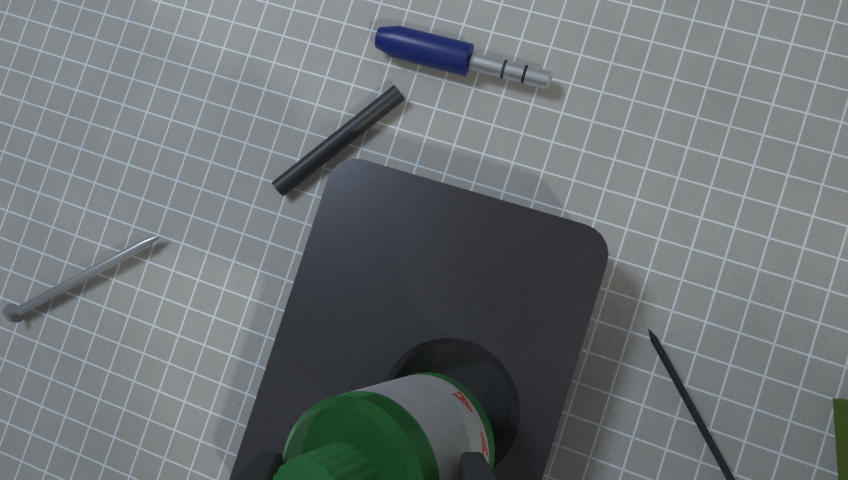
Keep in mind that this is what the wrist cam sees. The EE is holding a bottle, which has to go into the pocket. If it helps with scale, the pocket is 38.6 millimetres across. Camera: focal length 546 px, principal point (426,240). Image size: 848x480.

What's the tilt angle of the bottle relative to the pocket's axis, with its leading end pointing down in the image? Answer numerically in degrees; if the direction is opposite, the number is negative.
0.4

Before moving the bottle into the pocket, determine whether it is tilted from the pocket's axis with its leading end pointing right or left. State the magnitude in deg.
19.8° right

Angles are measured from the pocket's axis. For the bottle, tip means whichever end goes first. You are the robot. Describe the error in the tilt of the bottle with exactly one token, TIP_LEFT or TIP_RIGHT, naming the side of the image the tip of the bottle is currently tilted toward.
TIP_RIGHT

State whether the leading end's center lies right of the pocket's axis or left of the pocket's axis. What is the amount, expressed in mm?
2.9 mm left

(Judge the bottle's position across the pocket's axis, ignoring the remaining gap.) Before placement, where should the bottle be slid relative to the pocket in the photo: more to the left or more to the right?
It should be slid more to the right.

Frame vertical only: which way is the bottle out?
Toward the bottom
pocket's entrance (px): (449,408)
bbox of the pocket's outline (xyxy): [386, 344, 513, 474]
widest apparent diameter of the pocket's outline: 131 px
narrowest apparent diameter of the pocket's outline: 125 px
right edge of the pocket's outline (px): (513,410)
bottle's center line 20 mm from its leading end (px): (397,458)
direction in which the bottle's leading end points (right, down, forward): [0.46, 0.08, 0.88]
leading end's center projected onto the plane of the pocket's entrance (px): (439,427)
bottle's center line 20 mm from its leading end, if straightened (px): (424,462)
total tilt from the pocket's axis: 19.8°
